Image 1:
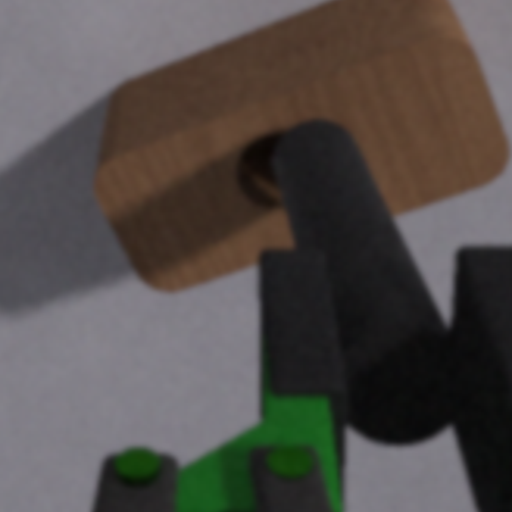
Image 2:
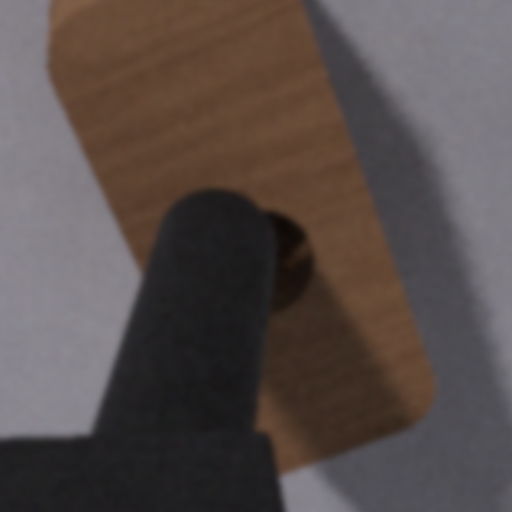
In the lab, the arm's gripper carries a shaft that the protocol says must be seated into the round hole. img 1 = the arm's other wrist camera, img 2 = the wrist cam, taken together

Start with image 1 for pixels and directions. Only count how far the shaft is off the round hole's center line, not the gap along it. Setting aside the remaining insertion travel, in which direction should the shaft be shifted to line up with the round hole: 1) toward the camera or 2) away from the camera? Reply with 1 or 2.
2
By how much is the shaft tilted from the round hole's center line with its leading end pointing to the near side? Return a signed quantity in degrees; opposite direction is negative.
-10
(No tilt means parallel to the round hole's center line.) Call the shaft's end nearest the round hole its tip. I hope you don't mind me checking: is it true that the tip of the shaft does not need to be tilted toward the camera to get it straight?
No
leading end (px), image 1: [316, 160]
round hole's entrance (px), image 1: [279, 171]
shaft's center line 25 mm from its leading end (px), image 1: [332, 202]
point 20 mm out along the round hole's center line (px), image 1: [284, 221]
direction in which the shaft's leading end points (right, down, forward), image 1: [0.03, -0.26, 0.96]
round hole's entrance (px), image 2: [254, 265]
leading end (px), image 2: [215, 245]
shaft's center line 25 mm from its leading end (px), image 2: [199, 322]
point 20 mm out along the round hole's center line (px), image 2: [272, 328]
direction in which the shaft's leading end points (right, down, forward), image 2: [0.13, -0.48, 0.86]
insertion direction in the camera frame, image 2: [-0.05, -0.51, 0.86]
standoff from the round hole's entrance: 7.6 mm
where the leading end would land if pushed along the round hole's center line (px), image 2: [211, 223]
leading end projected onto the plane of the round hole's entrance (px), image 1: [313, 142]
